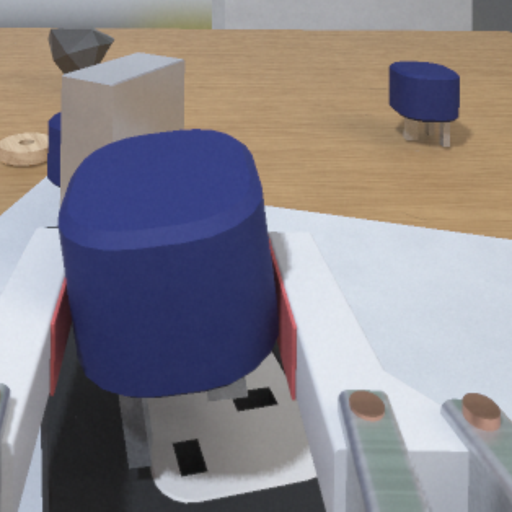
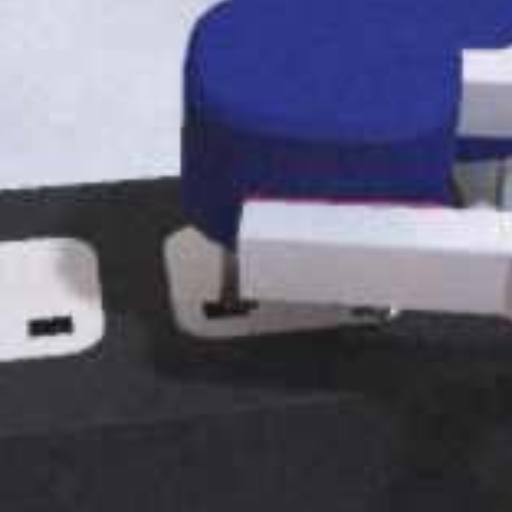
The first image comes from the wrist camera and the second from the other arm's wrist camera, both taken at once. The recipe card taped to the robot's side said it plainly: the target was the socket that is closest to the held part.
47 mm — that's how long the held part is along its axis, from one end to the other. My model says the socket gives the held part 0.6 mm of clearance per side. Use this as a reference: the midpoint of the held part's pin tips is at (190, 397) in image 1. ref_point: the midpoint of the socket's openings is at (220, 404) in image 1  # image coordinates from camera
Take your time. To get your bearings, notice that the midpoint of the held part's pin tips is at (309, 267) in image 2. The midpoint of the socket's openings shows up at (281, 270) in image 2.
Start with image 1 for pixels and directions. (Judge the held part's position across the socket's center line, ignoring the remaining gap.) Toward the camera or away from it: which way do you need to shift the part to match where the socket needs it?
Away
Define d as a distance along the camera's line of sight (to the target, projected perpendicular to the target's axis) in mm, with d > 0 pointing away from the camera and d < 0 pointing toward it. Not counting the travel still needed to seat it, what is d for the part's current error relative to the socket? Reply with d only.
-5.8
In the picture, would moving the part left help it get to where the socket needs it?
No
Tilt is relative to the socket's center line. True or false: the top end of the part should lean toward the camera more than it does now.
False
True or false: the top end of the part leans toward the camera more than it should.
True
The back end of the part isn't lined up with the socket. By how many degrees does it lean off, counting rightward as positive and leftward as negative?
-8.3°
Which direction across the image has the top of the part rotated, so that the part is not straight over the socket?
Left
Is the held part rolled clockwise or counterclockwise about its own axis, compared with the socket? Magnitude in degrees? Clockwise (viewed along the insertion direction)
Clockwise, 13.0°
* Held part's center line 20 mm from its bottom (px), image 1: (177, 303)
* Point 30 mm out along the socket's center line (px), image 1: (222, 262)
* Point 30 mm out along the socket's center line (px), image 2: (282, 125)
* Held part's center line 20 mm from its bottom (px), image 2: (316, 181)
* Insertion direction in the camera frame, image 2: [-0.06, 0.89, 0.45]
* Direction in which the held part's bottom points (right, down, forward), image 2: [-0.11, 0.81, 0.57]
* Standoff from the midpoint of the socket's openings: 5.4 mm
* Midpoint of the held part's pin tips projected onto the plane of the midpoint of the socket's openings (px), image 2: (309, 293)
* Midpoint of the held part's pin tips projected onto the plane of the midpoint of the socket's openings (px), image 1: (190, 424)
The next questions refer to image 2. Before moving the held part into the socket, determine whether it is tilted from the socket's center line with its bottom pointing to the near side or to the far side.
Far side
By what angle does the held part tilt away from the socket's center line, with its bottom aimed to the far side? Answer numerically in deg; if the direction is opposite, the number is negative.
8.7
